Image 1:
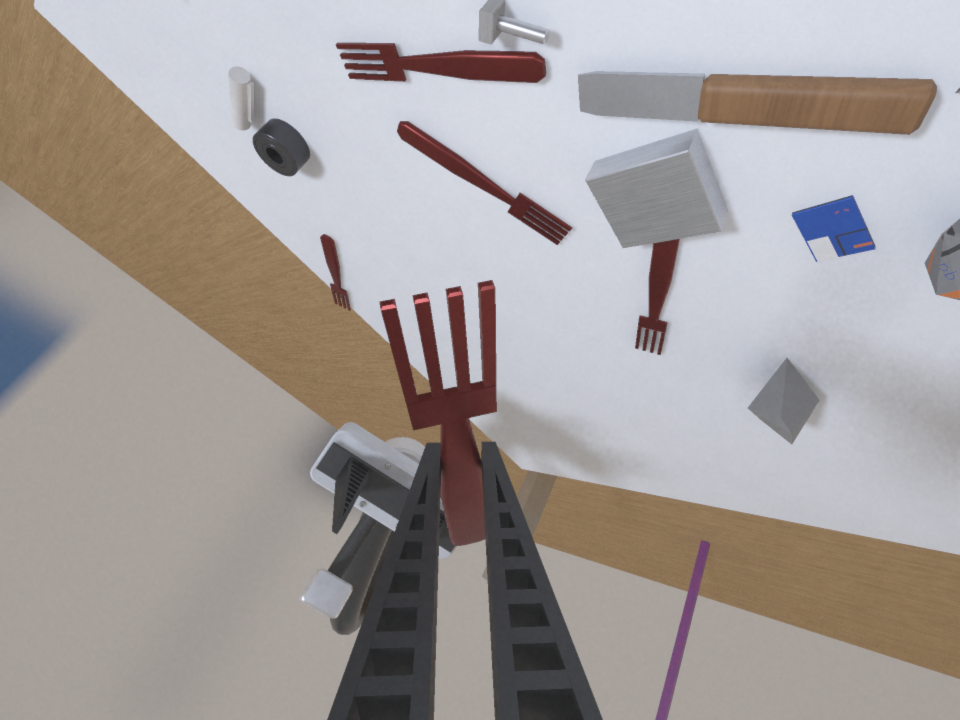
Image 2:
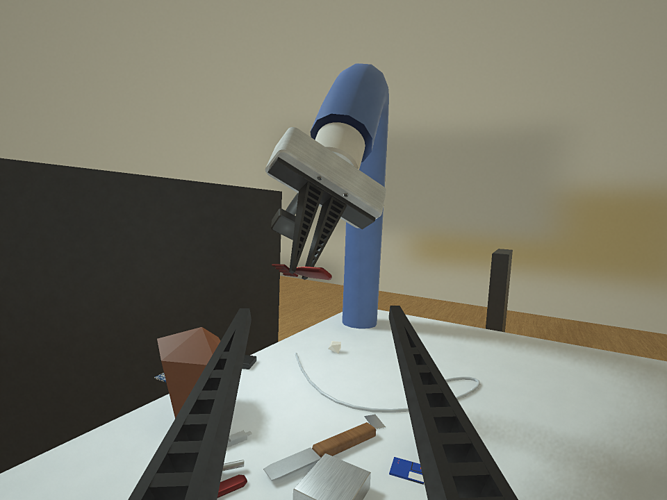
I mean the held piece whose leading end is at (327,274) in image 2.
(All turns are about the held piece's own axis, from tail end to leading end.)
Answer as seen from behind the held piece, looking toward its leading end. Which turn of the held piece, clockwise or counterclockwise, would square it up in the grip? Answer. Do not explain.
Clockwise
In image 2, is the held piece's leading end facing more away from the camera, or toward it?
Toward
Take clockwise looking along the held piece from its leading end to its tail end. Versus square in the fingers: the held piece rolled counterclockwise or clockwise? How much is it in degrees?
11.7 degrees clockwise
